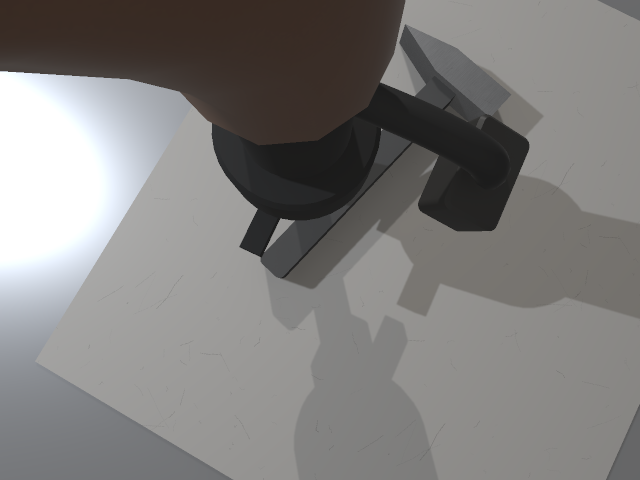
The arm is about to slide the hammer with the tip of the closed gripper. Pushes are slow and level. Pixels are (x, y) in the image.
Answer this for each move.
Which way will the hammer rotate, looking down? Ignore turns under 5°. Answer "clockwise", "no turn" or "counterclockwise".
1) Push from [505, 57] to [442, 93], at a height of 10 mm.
no turn
